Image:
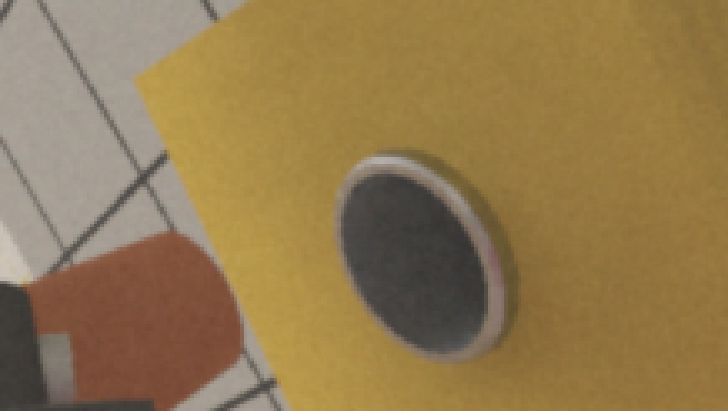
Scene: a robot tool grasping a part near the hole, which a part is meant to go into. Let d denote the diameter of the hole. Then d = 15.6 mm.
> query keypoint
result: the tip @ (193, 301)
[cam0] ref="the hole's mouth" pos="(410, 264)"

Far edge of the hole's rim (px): (358, 290)
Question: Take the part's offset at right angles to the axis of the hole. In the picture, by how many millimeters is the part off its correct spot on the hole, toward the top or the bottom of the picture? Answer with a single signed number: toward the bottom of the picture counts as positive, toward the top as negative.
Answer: -5.6 mm
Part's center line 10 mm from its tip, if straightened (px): (87, 357)
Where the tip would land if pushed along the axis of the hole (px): (366, 208)
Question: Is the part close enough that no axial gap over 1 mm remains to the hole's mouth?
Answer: No
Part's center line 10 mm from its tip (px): (87, 357)
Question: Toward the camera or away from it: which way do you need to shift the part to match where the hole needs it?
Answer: Toward
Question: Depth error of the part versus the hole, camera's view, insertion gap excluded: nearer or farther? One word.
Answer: farther
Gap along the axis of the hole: 17.6 mm
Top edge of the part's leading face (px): (156, 234)
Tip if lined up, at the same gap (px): (237, 361)
